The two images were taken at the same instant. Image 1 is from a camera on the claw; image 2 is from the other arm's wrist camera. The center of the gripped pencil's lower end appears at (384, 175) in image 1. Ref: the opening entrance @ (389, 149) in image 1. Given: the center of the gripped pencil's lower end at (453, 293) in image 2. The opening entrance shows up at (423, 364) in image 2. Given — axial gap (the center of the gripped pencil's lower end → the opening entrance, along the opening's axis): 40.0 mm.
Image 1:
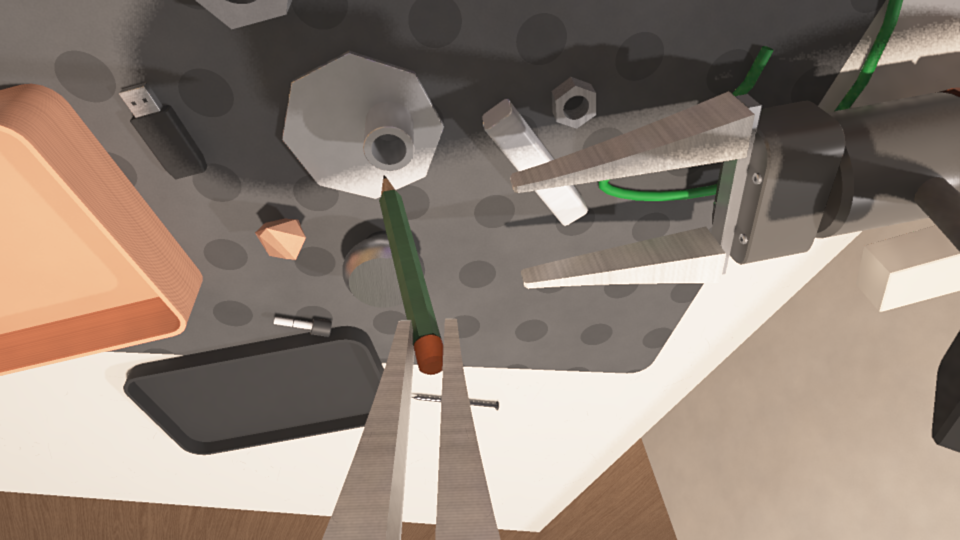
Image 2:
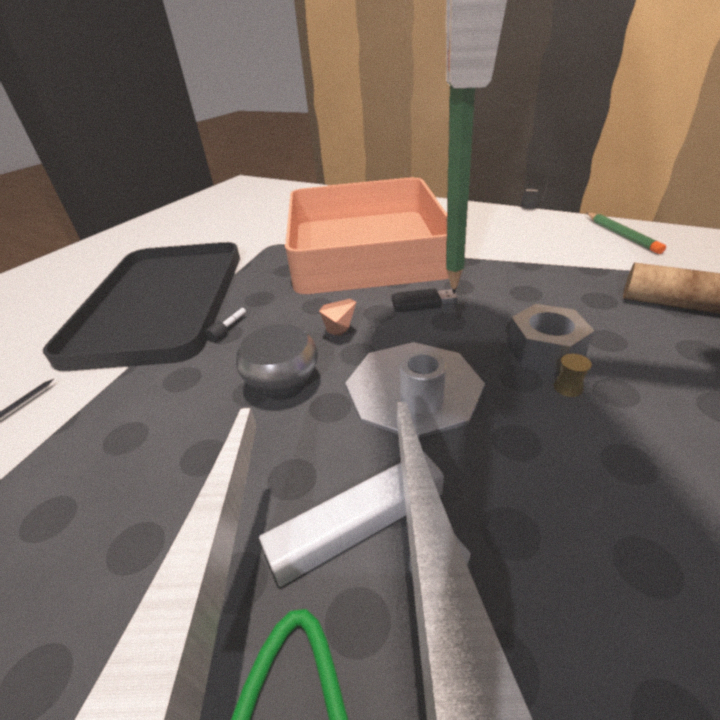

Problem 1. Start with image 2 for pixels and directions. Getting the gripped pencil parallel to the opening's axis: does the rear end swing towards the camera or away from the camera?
Away
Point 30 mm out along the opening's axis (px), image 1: (388, 187)
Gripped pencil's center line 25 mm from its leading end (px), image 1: (394, 216)
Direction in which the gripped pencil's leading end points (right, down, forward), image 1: [-0.26, -0.69, 0.68]
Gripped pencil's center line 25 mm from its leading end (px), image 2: (455, 243)
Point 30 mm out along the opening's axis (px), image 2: (424, 312)
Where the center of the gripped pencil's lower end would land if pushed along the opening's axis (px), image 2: (448, 364)
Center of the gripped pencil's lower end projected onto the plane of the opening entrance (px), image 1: (385, 124)
